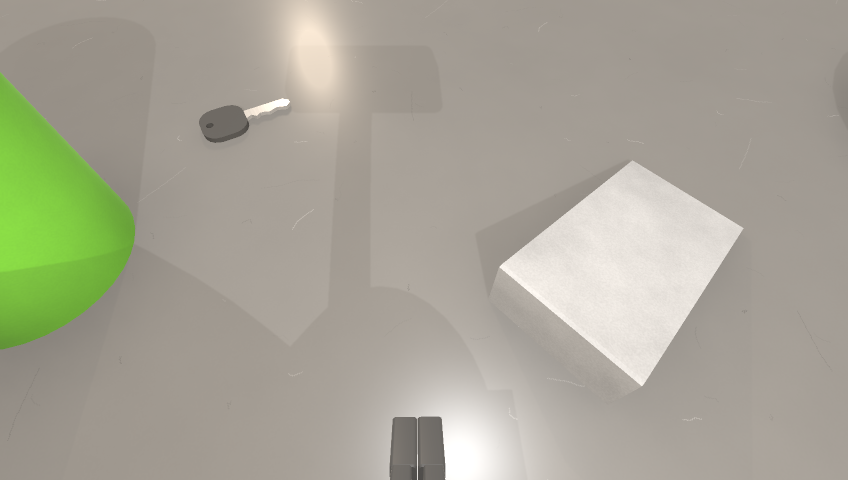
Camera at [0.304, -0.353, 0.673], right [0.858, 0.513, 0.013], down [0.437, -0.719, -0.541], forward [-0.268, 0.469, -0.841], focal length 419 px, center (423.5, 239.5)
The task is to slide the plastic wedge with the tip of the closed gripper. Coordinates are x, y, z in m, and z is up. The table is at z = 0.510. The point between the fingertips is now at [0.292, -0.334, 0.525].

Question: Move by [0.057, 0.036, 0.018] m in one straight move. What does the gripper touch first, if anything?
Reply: Nothing

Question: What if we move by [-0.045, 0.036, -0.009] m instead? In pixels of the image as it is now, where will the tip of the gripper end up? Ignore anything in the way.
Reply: [369, 288]

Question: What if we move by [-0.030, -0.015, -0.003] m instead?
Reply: [315, 420]
